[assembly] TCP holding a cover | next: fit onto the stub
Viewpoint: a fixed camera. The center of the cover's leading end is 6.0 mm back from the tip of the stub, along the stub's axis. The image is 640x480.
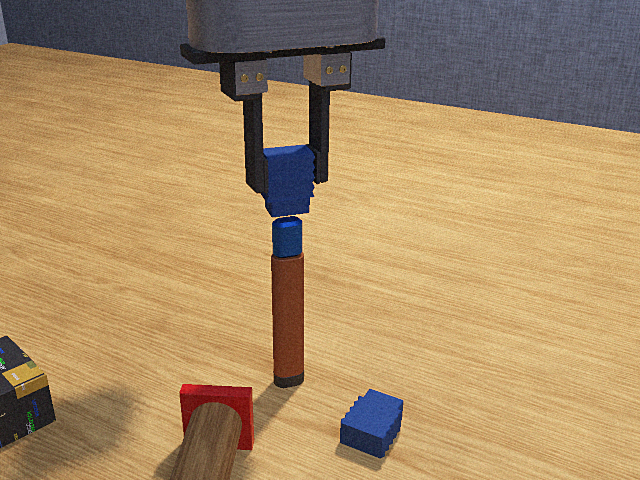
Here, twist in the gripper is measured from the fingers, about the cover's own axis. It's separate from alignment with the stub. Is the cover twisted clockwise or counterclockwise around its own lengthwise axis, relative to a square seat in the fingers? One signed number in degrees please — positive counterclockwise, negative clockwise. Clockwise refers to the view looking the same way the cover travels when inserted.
-7
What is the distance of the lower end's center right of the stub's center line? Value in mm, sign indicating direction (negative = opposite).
0.0
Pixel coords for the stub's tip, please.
(287, 219)
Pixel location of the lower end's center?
(287, 210)
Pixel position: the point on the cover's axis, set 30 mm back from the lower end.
(286, 160)
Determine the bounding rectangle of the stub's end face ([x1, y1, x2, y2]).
[275, 216, 299, 222]
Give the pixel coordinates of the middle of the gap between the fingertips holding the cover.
(287, 183)
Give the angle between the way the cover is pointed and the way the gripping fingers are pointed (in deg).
0°
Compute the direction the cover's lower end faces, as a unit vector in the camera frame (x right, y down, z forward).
[-0.01, 0.89, 0.45]
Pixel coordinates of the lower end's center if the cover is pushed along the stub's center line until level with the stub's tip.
(287, 219)
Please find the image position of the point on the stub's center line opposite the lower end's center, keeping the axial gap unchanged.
(287, 209)
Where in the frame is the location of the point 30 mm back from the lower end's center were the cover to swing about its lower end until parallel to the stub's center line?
(286, 161)
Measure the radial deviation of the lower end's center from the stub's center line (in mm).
0.0 mm
